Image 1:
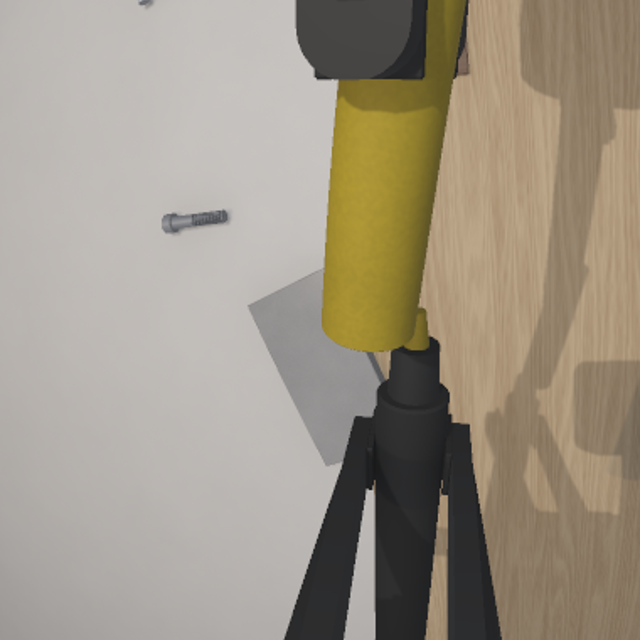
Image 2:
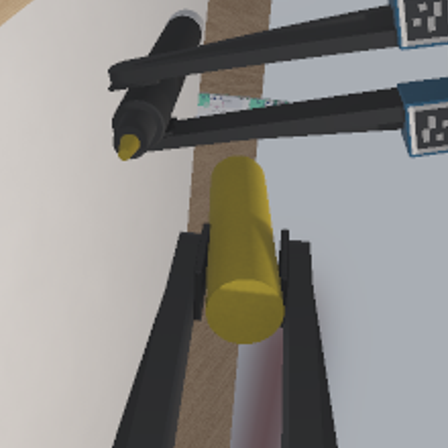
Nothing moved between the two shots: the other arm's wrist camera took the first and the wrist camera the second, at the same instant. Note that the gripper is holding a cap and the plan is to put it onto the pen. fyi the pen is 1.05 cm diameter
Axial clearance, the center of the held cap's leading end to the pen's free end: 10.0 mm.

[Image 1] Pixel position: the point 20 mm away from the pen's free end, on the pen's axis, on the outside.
[424, 207]

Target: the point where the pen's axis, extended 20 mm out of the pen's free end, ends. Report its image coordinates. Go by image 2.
[106, 193]

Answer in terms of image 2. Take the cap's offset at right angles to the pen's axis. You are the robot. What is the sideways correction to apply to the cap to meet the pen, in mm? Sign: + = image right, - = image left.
-28.4 mm

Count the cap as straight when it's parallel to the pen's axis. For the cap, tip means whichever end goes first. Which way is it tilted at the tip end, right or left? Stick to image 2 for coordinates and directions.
left

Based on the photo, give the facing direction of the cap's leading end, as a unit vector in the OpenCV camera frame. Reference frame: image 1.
[-0.14, 0.81, 0.57]

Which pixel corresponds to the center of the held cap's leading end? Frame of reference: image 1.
[368, 326]

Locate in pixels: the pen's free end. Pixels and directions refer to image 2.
[124, 155]

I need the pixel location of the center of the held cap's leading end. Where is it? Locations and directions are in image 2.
[237, 180]

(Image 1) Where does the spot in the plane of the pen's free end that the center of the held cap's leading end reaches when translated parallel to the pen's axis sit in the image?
[367, 388]

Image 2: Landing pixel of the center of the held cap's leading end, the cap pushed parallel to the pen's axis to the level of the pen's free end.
[240, 161]

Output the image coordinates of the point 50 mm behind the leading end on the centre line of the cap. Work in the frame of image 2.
[243, 293]

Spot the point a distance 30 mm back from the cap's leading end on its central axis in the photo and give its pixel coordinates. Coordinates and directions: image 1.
[391, 108]

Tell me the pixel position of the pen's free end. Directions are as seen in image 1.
[418, 310]

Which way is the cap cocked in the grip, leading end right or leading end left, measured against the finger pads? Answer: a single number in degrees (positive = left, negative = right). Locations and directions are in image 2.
4

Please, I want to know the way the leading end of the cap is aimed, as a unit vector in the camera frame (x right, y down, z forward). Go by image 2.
[-0.08, -0.36, 0.93]

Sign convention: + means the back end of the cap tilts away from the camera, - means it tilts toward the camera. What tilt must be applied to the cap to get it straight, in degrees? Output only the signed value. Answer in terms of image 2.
+6

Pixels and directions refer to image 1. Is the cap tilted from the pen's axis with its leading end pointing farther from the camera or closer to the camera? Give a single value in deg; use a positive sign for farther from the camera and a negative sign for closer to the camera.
6
